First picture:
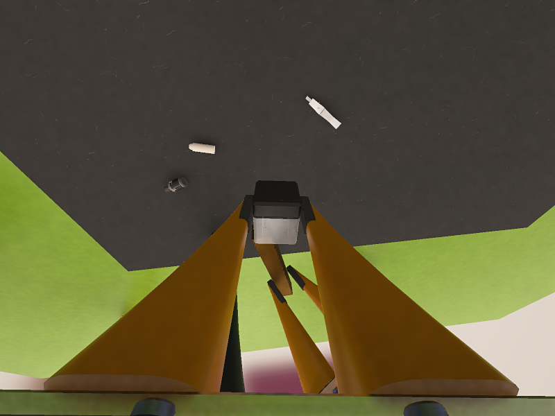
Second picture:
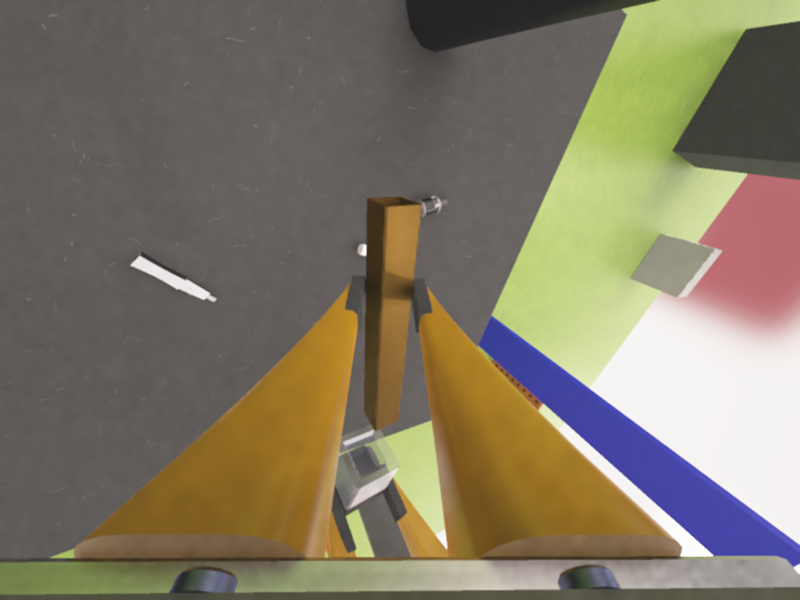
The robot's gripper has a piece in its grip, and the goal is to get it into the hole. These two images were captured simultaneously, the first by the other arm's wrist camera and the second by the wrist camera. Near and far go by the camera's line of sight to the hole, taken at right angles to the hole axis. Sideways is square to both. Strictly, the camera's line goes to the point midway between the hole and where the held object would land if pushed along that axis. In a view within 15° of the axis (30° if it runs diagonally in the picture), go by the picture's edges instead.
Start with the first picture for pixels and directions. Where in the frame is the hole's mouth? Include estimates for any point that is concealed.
(275, 229)
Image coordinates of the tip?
(260, 230)
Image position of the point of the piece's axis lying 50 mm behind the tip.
(274, 261)
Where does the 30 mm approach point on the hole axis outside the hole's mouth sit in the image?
(274, 257)
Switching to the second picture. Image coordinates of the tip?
(380, 415)
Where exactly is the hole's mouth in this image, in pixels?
(367, 452)
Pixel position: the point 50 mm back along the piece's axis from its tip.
(385, 346)
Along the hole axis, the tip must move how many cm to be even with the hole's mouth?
1.2 cm
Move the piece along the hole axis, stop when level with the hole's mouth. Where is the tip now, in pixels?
(374, 428)
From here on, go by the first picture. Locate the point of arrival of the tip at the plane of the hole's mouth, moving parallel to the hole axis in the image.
(260, 218)
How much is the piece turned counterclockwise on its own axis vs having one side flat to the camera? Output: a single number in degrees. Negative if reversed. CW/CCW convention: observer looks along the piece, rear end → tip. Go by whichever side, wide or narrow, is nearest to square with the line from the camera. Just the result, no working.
17
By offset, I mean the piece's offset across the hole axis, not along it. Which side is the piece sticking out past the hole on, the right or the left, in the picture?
left
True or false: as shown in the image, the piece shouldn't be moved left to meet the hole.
True
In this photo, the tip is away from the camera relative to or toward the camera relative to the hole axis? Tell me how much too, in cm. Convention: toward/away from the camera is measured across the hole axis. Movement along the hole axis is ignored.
Away, 1.1 cm
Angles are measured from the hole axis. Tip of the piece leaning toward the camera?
Yes
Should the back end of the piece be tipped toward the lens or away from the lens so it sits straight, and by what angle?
Toward the lens, 9°
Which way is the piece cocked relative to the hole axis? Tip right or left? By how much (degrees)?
Left, 14°
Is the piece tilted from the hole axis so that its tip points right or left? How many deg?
Left, 14°
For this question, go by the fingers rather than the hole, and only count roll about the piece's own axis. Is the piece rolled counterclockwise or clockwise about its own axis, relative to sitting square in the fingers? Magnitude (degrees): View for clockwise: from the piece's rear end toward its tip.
Counterclockwise, 30°
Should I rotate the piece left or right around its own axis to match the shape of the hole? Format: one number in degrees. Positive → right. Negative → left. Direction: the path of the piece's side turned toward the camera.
-3
